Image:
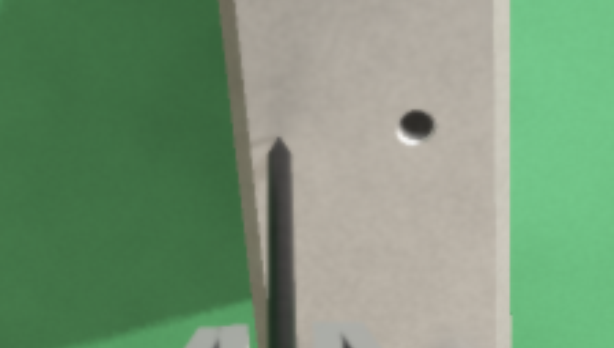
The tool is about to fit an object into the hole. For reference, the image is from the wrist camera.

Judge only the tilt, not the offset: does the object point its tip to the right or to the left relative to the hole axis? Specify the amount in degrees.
0 deg
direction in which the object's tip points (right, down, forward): [0.03, -0.61, 0.79]
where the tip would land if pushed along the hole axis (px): (279, 137)

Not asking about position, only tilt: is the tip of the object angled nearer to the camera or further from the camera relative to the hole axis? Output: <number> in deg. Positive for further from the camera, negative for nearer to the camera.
1
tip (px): (279, 138)
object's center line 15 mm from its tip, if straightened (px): (280, 241)
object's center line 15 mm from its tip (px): (280, 239)
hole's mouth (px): (416, 127)

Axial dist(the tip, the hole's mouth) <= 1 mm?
yes

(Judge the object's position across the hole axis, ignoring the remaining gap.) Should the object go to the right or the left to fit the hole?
It should go to the right.

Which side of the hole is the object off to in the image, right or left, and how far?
Left, 11.3 mm
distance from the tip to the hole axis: 11.3 mm
